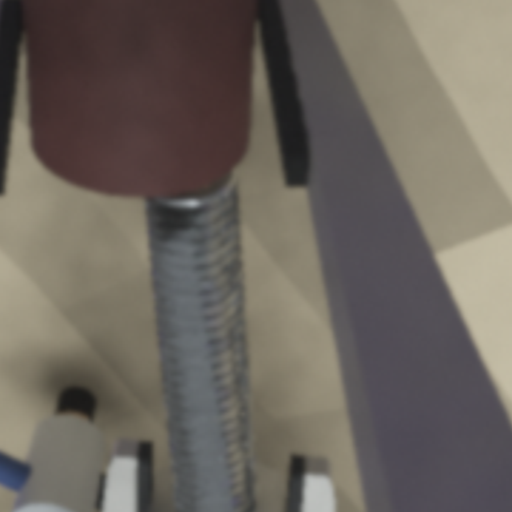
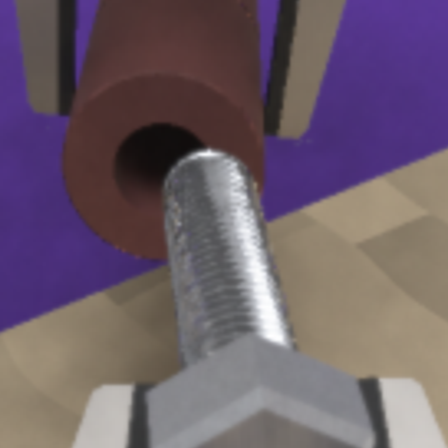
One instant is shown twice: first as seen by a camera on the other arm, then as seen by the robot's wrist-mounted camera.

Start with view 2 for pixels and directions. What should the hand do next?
Swing the grasped screw's back end 5 degrees left and 3 degrees away from the camera, pivoting on its tip. Move the grasped screw 5.9 mm left. Then slide it straight in.
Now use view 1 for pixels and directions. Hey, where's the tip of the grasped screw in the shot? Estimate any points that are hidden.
x=189, y=174
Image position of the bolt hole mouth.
x=140, y=136
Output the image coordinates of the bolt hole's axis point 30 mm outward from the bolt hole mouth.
x=140, y=330
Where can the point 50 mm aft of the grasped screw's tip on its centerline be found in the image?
x=214, y=481
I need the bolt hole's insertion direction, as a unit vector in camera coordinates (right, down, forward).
[0.00, -0.88, -0.47]
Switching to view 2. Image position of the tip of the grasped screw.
x=209, y=194
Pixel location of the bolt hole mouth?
x=163, y=171
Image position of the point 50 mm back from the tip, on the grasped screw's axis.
x=249, y=411
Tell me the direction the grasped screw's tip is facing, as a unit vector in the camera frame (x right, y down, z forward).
[-0.11, -0.59, 0.80]
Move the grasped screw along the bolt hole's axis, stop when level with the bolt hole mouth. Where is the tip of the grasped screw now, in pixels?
x=209, y=175
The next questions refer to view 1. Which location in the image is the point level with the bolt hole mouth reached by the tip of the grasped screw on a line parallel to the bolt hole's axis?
x=189, y=136
